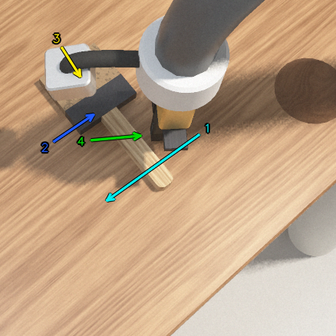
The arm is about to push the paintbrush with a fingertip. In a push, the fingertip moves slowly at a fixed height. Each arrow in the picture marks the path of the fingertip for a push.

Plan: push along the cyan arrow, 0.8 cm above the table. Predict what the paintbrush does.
It slides, and turns clockwise by about 40° (seen from above).
